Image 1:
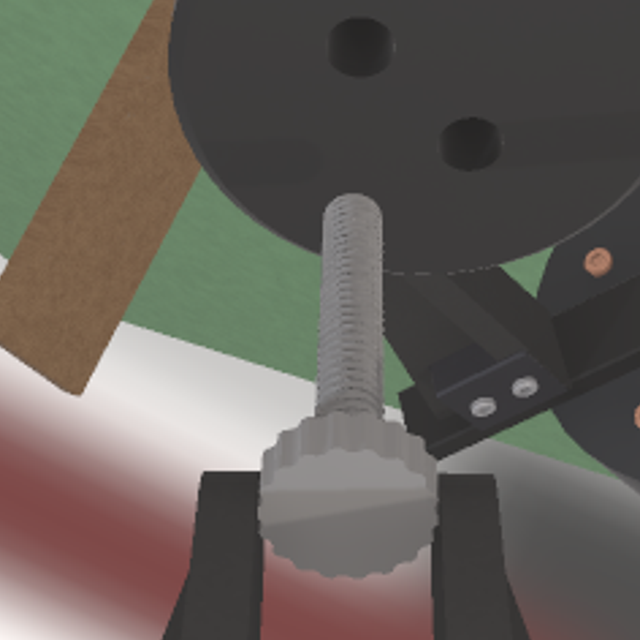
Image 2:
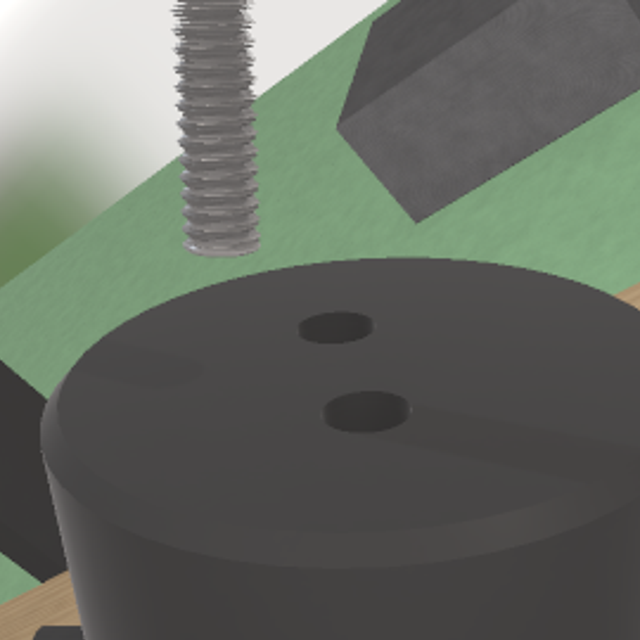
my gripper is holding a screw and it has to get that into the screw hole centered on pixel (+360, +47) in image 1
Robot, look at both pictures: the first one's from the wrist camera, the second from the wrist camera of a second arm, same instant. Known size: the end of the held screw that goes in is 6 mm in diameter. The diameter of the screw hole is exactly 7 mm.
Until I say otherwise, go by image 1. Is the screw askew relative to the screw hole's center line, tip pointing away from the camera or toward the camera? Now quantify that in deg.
away, 7.2°
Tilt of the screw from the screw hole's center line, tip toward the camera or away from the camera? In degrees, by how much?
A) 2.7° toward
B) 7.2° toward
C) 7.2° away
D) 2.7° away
C
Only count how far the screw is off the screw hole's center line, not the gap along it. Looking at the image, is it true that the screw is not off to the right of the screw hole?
Yes
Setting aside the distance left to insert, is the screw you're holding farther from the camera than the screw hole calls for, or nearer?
Farther
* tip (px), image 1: x=352, y=216
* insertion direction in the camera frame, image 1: [0.00, -0.74, 0.67]
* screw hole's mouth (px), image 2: x=335, y=327
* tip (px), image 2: x=222, y=248
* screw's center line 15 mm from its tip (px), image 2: x=213, y=35
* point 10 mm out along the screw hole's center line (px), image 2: x=327, y=214
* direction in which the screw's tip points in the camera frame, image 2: [-0.02, 0.89, 0.45]
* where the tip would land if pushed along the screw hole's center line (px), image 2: x=238, y=380
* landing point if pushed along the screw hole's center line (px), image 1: x=353, y=148
